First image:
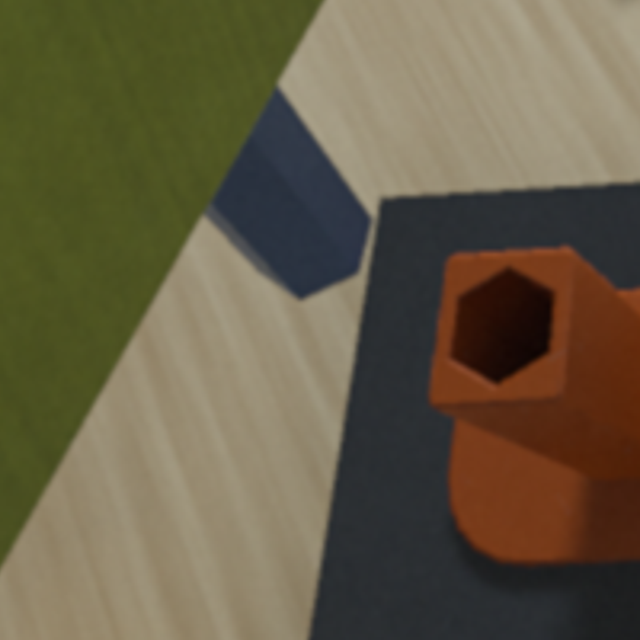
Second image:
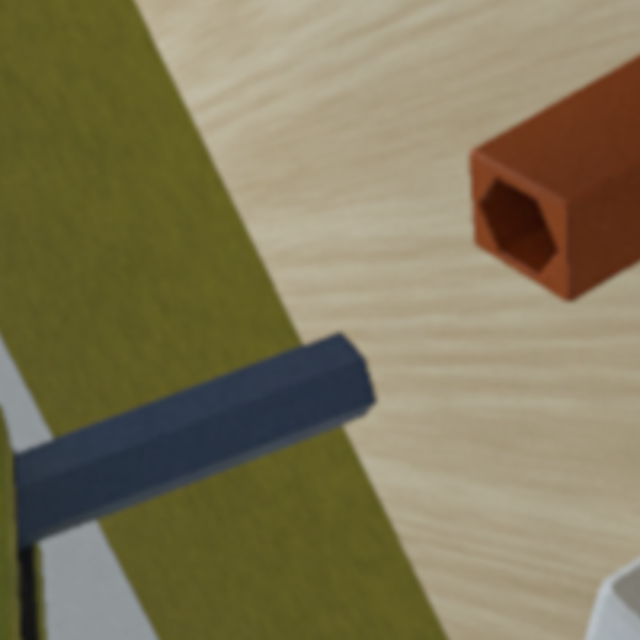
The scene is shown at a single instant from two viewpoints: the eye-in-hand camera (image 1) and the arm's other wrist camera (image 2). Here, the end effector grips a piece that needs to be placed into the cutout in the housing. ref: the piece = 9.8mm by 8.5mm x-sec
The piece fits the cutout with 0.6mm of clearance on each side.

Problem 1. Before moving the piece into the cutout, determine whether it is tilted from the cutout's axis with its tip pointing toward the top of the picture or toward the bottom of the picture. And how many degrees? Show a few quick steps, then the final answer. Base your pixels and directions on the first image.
Tip at [316, 245]
10 mm back along its center line: [276, 196]
If it were straight, that would be at [260, 212]
The difference has a component of 16.4 px toward the top of the picture
At about 12.8 px/mm, that's 16.4 / 12.8 = 1.3 mm
Its tail end leans asin(1.3 / 10) = 7° that way, so its tip points toward the bottom of the picture
Final answer: 7° down

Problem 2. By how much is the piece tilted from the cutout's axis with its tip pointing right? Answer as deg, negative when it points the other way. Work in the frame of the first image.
-5

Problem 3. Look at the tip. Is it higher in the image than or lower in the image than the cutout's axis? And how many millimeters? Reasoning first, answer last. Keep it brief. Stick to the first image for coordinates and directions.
Tip at [316, 245], cutout at [502, 325]
Gap along the axis ≈ 19.0 mm
Pushed straight in, it lands at [403, 297]
Its miss has a component of 30.2 px toward the top of the picture
Scale that way ≈ 10.81 px/mm
Offset = 30.2 / 10.81 = 2.8 mm
Final answer: 2.8 mm higher
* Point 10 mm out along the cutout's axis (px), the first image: [465, 301]
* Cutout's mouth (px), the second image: [517, 227]
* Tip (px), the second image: [353, 373]
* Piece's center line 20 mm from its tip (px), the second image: [180, 439]
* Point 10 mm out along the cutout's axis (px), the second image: [436, 274]
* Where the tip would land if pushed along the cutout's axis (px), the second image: [498, 288]

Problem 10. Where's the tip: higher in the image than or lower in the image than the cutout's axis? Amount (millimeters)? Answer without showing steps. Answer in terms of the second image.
4.5 mm lower

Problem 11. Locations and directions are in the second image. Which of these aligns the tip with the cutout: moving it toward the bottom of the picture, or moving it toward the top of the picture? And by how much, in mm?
4.5 mm up

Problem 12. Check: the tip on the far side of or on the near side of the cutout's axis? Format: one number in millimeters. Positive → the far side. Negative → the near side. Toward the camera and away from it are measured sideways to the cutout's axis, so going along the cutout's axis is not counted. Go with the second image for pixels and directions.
9.5

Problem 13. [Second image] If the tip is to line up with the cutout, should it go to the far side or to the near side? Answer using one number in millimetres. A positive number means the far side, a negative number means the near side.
-9.5
